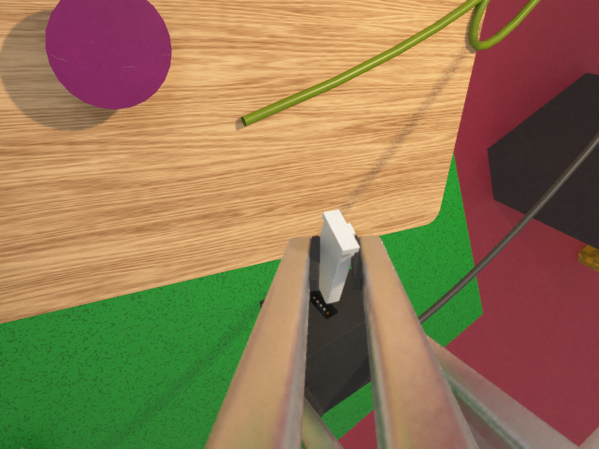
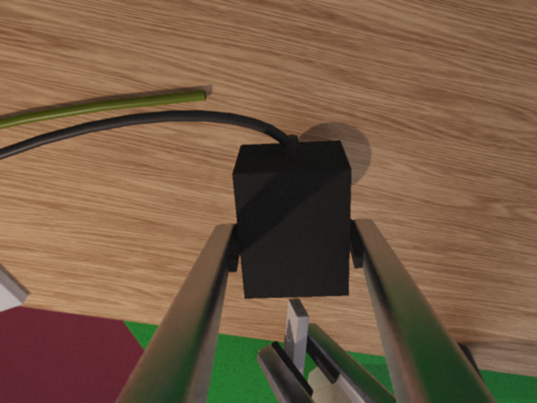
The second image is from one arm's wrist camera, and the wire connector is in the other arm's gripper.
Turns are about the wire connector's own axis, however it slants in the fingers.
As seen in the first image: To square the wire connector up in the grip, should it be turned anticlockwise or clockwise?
Clockwise

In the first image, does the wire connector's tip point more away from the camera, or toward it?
Away

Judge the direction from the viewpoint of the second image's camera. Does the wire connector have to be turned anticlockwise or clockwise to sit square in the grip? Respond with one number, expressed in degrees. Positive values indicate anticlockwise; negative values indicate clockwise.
+22
